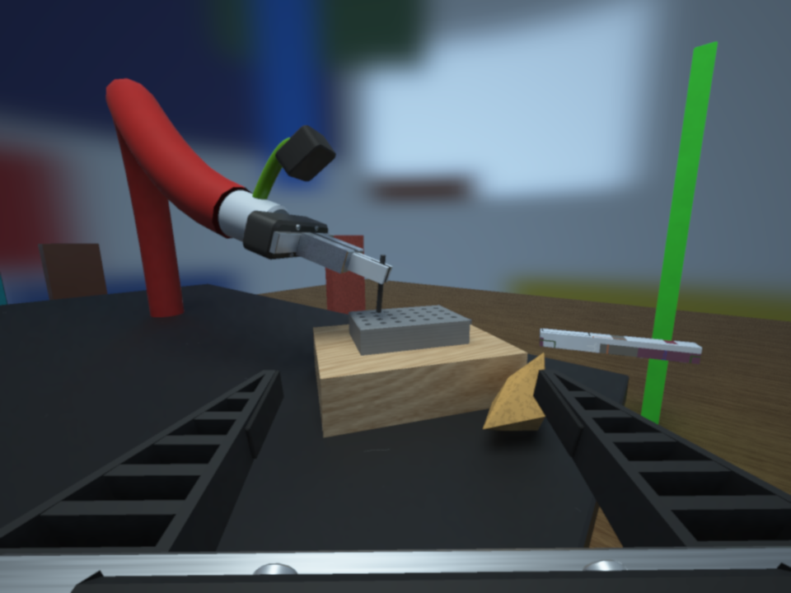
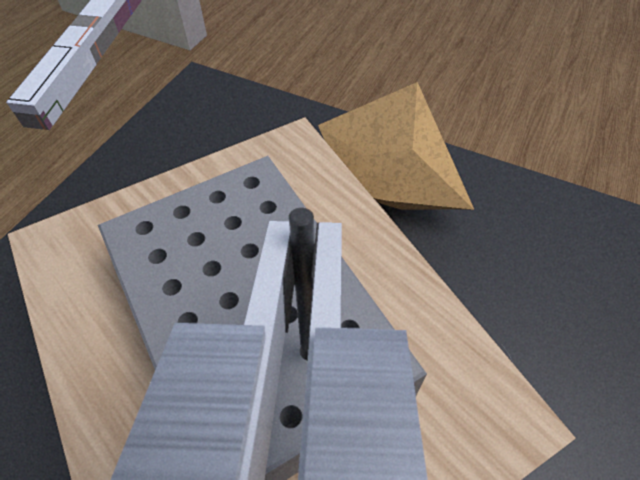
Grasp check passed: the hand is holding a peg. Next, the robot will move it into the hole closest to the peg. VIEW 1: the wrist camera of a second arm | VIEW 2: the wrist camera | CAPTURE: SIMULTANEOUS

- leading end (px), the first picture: (378, 312)
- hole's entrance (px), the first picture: (379, 319)
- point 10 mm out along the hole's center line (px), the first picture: (379, 309)
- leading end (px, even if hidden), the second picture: (309, 344)
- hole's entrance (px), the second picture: (310, 350)
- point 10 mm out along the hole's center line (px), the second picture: (309, 337)
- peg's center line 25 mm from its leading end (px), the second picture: (306, 297)
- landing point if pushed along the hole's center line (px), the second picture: (309, 353)
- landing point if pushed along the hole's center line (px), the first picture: (378, 319)
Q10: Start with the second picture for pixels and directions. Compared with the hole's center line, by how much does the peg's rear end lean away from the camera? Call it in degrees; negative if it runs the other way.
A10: 6
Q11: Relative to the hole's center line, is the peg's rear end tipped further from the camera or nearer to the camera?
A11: further
